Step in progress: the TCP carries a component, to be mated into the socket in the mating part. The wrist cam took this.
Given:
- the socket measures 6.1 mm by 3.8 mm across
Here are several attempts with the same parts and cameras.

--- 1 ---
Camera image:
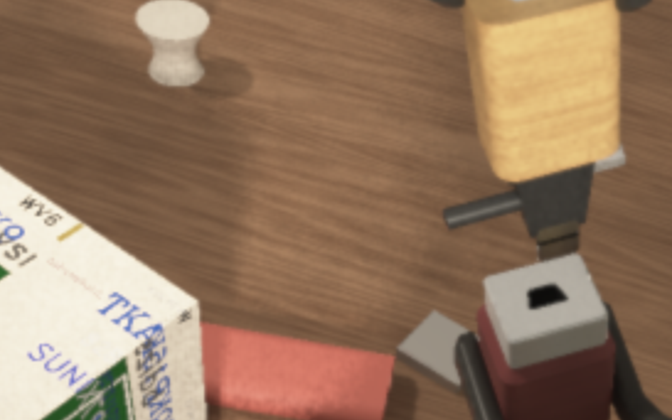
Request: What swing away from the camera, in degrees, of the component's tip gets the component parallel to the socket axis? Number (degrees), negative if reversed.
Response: 0
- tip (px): [555, 249]

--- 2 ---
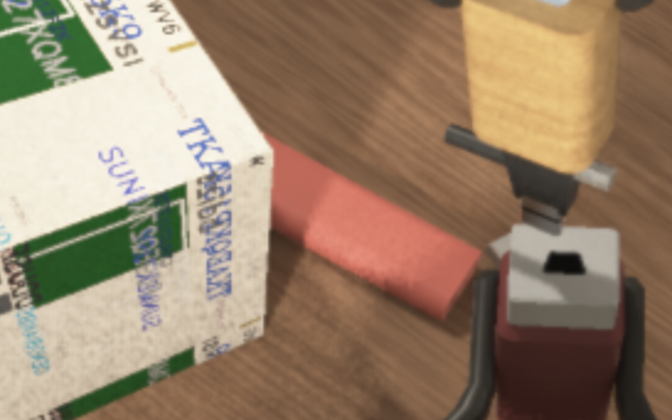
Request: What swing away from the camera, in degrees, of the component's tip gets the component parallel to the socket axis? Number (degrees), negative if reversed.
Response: 0
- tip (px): [545, 222]

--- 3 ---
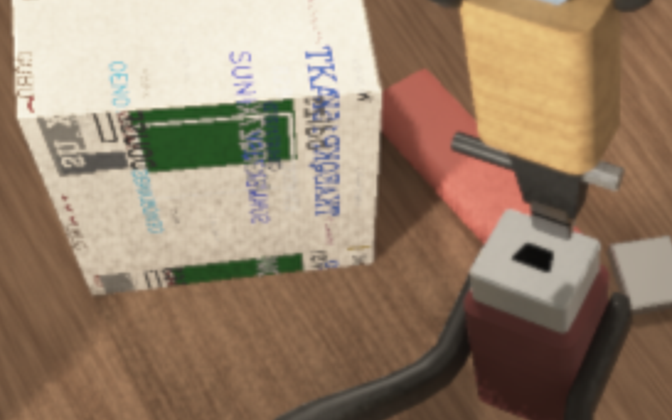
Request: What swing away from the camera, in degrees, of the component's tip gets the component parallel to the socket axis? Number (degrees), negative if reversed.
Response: 1
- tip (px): [556, 227]
